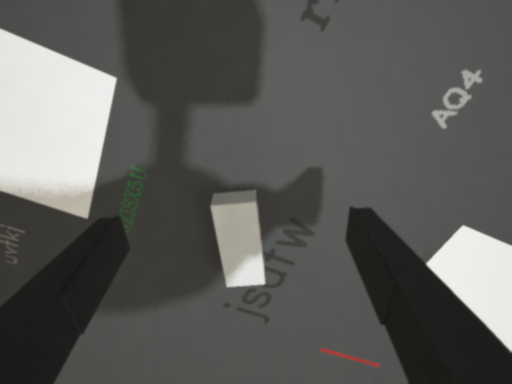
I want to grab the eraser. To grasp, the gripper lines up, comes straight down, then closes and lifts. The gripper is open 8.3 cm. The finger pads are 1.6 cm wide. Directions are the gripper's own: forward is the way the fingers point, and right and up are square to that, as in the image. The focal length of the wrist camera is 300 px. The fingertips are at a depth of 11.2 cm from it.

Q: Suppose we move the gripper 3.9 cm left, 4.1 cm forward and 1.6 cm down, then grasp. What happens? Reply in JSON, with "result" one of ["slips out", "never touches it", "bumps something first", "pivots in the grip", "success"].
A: {"result": "bumps something first"}

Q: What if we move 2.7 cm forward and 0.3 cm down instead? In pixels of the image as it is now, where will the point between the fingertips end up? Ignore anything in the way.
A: (239, 197)

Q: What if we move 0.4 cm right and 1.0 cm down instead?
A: (247, 249)

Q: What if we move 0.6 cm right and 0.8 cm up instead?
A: (249, 209)

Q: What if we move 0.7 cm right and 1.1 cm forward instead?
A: (253, 211)

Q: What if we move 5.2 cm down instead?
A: (244, 320)

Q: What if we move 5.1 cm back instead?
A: (223, 364)

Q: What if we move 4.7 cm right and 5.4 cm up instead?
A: (388, 65)
